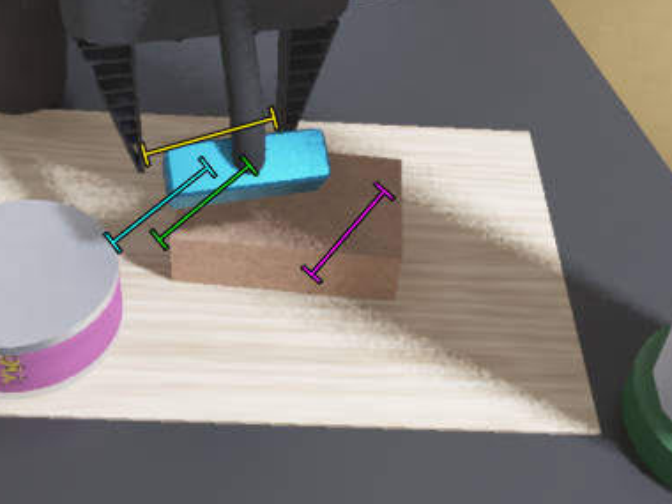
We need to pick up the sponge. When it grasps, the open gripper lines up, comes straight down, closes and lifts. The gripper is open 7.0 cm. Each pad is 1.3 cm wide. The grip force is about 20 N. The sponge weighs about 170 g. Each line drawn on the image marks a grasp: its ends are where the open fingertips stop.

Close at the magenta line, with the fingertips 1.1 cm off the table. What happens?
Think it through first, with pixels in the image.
Open fingertips: (311, 274) and (384, 191)
Way in: a finger hits the sponge at (399, 169).
Answer: A finger hits the sponge on the way in.
